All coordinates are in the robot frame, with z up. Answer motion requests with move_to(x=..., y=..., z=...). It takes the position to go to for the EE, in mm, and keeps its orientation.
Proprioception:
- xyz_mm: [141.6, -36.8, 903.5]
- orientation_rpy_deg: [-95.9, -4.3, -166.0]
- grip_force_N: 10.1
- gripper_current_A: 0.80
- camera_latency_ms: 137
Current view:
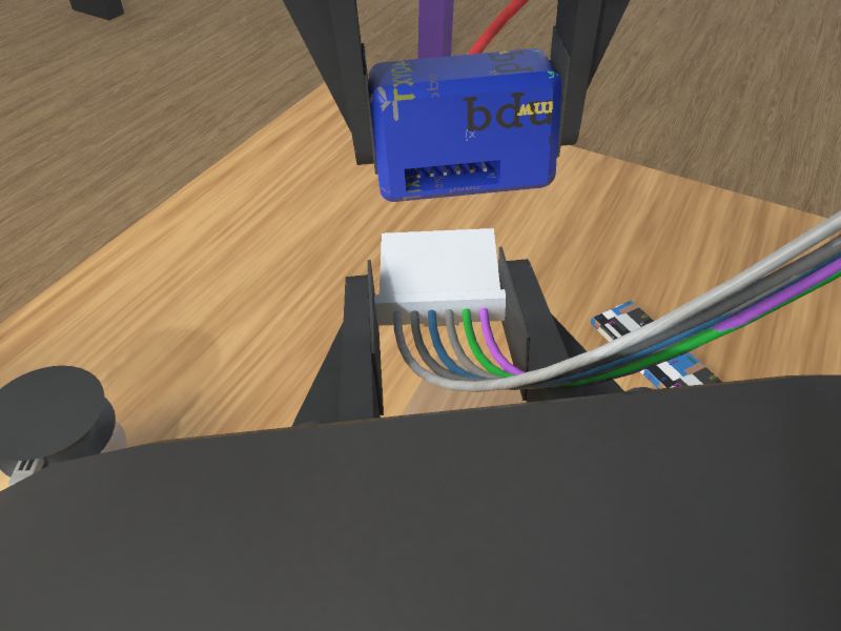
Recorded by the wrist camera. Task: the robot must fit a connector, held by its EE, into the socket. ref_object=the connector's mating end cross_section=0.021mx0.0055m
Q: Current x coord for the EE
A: 141.6 mm
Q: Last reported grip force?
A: 10.1 N
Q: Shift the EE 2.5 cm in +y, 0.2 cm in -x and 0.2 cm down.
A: move_to(x=139.6, y=-11.8, z=901.5)
